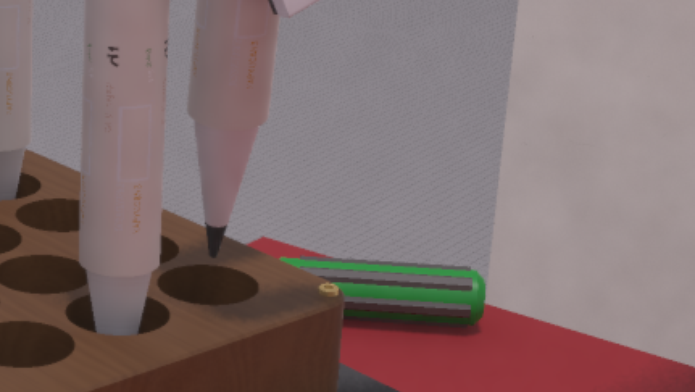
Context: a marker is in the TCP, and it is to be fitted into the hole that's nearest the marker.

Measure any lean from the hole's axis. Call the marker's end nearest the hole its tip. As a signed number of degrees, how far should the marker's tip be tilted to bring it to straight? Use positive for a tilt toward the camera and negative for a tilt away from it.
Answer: +9.6°
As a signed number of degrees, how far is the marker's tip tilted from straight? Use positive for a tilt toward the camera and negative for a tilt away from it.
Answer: -9.6°
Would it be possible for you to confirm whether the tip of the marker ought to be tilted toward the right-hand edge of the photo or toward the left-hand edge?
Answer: It ought to be tilted toward the right-hand edge.
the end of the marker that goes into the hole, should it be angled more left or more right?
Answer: right
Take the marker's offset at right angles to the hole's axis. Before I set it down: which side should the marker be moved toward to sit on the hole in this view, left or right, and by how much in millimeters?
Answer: Left, 0.8 millimeters
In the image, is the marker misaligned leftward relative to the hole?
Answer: No
